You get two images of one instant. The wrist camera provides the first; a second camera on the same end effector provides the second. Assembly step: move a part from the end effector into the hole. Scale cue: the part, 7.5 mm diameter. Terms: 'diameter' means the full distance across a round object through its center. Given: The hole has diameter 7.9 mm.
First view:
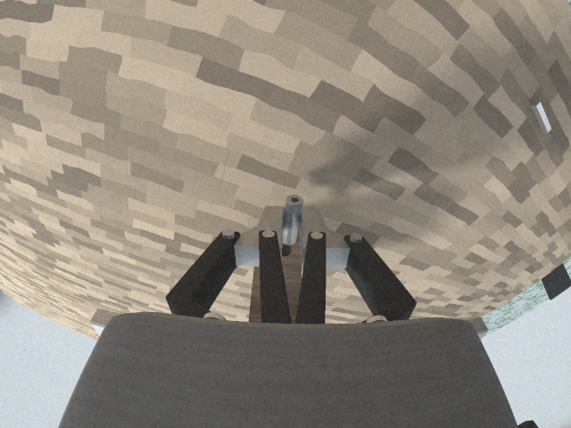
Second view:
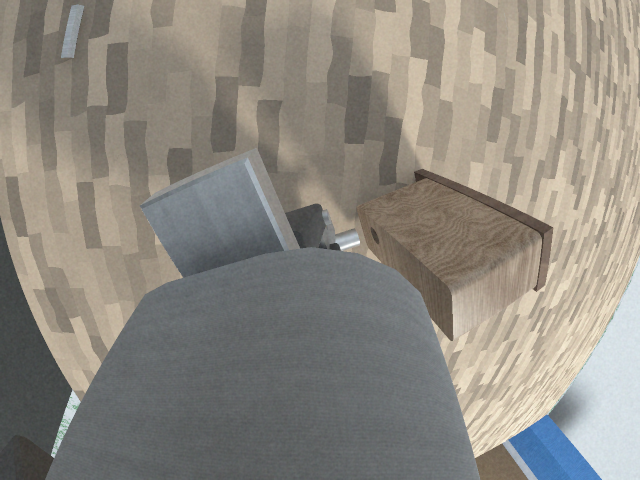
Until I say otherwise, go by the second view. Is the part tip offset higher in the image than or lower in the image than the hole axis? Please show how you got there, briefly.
Tip at (356, 236), hole at (374, 235)
Gap along the axis ≈ 7.1 mm
Pushed straight in, it lands at (372, 230)
Its miss has a component of 6.2 px up in the image
Scale that way ≈ 2.4 px/mm
Offset = 6.2 / 2.4 = 2.6 mm
So: Higher
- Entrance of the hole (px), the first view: (283, 249)
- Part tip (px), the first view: (288, 239)
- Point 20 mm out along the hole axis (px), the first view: (285, 223)
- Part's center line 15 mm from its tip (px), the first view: (292, 217)
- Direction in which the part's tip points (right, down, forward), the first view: [-0.10, 0.74, 0.67]
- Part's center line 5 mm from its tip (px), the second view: (345, 240)
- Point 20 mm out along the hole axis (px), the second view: (330, 254)
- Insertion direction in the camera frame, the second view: [0.92, -0.39, 0.09]
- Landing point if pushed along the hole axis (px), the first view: (287, 247)
